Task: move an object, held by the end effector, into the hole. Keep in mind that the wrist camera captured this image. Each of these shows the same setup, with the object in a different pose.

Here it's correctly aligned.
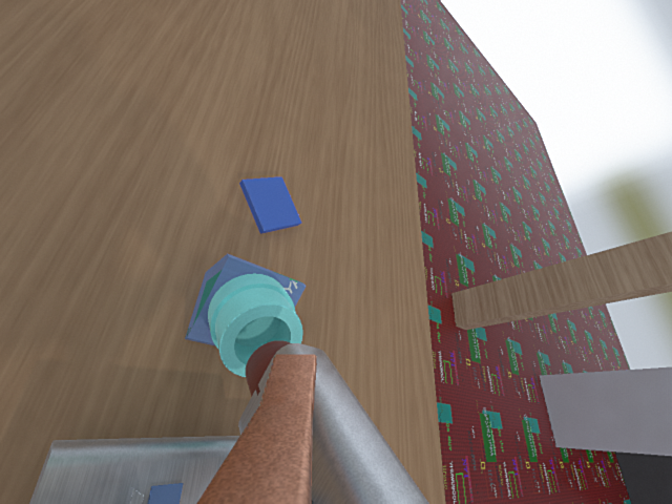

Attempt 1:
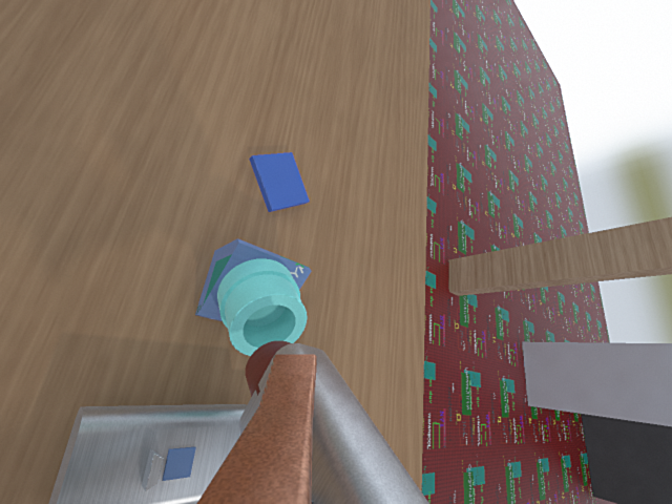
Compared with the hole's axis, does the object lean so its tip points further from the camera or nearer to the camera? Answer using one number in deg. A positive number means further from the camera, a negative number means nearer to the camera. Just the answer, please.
+8

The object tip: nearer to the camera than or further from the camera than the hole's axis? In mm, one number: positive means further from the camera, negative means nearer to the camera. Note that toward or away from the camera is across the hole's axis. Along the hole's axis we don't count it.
-3.8

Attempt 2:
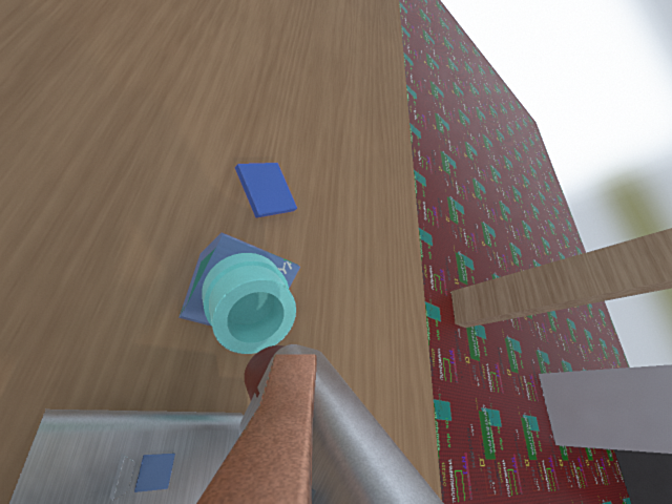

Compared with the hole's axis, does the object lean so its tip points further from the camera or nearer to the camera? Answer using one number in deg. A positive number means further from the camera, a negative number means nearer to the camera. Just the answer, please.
+4

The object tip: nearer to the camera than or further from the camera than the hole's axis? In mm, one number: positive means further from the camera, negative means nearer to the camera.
+11.3

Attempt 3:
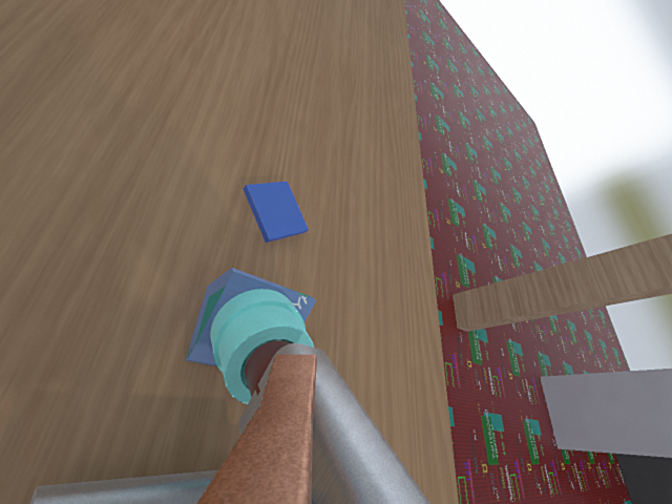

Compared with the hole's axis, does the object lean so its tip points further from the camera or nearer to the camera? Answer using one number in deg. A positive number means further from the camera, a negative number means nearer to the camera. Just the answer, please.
0

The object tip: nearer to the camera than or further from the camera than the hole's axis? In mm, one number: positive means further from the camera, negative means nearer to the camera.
-1.3

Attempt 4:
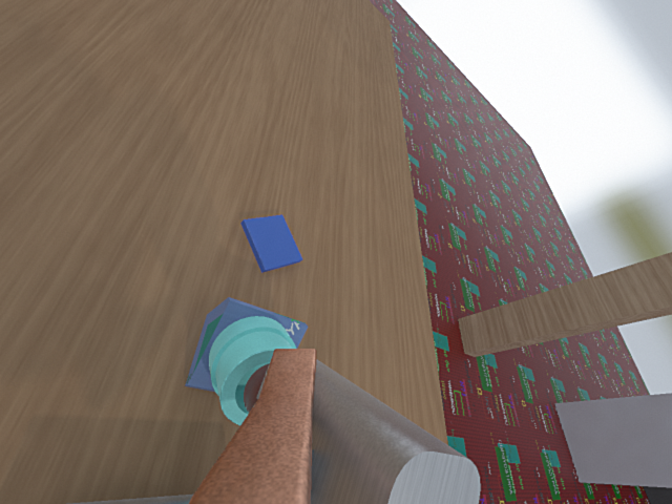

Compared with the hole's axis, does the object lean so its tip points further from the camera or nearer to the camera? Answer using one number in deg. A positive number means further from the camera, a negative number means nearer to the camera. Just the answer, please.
+13

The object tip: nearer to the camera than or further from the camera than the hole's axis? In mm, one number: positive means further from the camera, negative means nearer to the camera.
-4.7

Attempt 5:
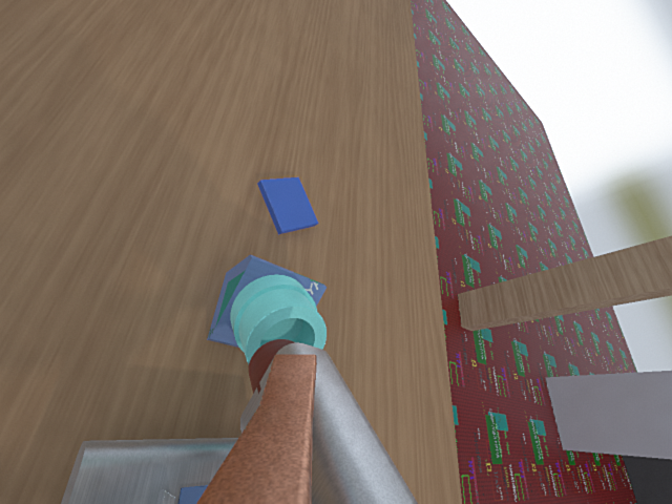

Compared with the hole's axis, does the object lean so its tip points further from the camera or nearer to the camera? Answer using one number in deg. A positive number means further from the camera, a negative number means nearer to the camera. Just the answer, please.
0

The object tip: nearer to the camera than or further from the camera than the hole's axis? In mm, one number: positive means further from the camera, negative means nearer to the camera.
-2.9
